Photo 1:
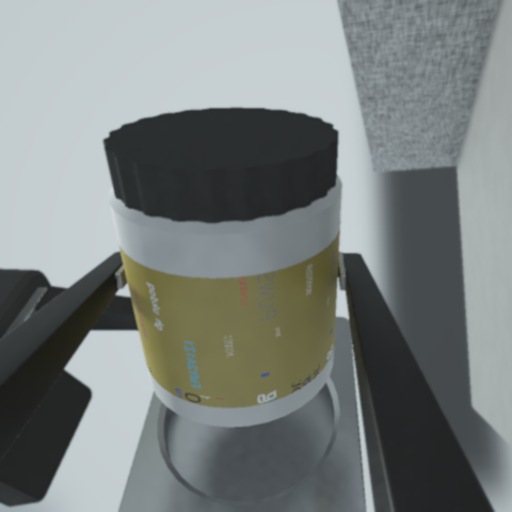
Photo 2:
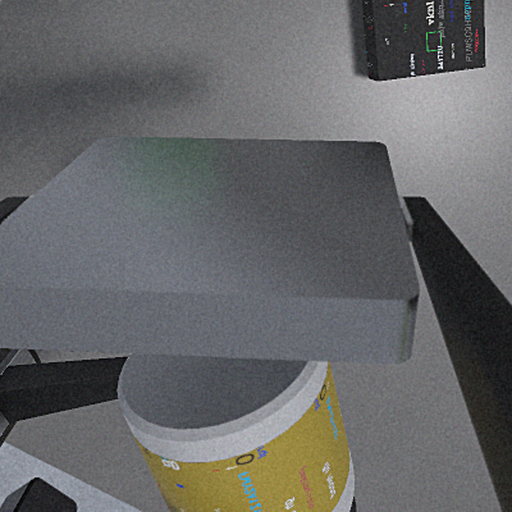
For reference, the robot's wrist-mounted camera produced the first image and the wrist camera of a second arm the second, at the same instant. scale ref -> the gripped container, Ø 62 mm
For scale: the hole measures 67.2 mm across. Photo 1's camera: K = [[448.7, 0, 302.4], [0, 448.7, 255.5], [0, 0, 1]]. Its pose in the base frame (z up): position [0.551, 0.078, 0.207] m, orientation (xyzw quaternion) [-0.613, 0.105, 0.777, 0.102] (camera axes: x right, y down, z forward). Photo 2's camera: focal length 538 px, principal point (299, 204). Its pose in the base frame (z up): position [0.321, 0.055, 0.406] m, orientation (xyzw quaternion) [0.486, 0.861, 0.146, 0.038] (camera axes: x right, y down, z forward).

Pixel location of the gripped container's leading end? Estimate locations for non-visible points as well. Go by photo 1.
(243, 356)

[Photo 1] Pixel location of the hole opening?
(249, 408)

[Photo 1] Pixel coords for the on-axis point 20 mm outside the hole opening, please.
(245, 379)

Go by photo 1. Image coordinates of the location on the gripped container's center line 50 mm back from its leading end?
(232, 225)

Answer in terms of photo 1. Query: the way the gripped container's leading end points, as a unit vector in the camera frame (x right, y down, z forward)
[0.00, 0.86, 0.50]

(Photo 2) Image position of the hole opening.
(210, 250)

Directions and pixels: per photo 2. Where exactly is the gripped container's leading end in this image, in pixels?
(219, 348)

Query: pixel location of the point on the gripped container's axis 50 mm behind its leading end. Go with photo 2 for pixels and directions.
(257, 461)

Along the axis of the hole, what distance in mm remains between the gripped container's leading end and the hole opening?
34.4 mm

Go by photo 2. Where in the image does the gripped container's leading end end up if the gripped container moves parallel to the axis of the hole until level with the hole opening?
(210, 249)

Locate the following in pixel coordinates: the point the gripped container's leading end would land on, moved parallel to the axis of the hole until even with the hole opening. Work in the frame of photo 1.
(251, 408)

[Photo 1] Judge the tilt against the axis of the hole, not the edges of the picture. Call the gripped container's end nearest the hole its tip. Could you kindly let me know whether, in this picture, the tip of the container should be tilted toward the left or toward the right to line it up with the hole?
The tip should be tilted toward the right.

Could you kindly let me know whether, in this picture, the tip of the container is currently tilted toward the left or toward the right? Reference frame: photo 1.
The tip is tilted toward the left.

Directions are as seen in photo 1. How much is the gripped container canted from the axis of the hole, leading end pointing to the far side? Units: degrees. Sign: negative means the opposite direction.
-11

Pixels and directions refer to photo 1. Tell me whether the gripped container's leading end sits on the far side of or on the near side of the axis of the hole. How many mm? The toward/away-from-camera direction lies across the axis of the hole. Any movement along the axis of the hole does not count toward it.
near side, 0.2 mm
